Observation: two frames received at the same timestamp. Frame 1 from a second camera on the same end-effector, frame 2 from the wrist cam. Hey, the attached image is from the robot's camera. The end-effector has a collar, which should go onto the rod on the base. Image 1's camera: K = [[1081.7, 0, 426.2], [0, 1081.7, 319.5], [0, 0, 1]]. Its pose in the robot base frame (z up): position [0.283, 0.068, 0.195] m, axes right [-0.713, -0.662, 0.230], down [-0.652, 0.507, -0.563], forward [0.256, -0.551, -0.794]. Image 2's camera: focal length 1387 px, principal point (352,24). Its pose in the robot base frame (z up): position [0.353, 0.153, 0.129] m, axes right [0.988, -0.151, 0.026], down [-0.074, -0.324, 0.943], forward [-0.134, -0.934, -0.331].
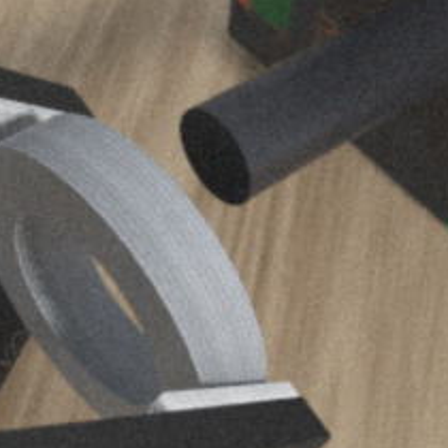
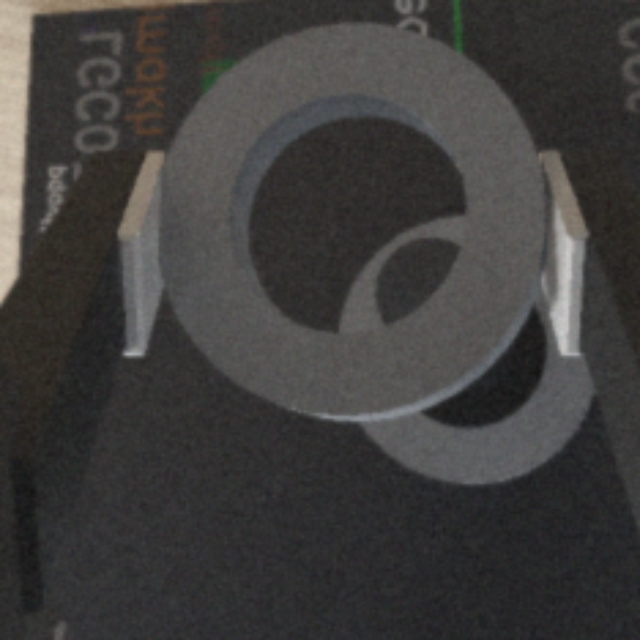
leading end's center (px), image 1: (146,275)
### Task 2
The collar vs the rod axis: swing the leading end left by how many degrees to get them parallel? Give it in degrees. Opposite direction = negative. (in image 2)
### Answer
1
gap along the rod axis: 12.9 mm
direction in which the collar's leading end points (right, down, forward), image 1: [0.65, -0.52, 0.55]
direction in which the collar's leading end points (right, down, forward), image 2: [0.17, 0.32, 0.93]
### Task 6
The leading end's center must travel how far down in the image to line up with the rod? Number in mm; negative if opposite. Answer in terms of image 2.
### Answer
4.5
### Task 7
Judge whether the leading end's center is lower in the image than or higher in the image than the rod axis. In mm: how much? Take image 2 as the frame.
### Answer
higher, 4.5 mm
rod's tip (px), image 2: (430,292)
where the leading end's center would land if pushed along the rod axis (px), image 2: (378,249)
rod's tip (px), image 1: (214,157)
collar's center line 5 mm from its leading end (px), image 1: (106,300)
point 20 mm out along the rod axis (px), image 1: (52,247)
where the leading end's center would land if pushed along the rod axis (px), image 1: (243,216)
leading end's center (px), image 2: (359,226)
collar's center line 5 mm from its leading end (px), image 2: (350,216)
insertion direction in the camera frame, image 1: [0.66, -0.51, 0.55]
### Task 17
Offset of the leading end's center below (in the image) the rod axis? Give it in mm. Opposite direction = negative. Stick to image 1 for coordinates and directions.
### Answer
6.9
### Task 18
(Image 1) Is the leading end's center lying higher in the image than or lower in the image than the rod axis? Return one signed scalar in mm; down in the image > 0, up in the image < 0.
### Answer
6.9
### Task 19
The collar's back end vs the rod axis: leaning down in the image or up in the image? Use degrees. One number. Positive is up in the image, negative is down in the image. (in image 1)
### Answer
-1
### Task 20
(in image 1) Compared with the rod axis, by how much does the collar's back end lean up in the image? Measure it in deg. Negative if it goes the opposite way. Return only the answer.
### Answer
-1
